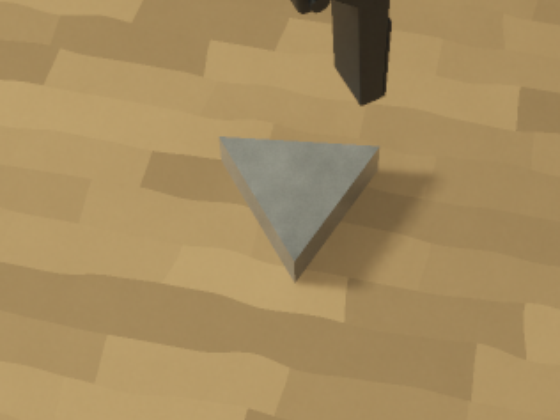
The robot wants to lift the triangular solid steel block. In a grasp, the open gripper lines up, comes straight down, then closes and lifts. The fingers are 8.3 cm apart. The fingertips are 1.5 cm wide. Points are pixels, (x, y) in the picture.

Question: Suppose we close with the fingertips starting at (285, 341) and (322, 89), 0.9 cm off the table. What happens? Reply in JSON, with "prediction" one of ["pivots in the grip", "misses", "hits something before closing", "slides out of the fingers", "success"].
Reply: {"prediction": "success"}
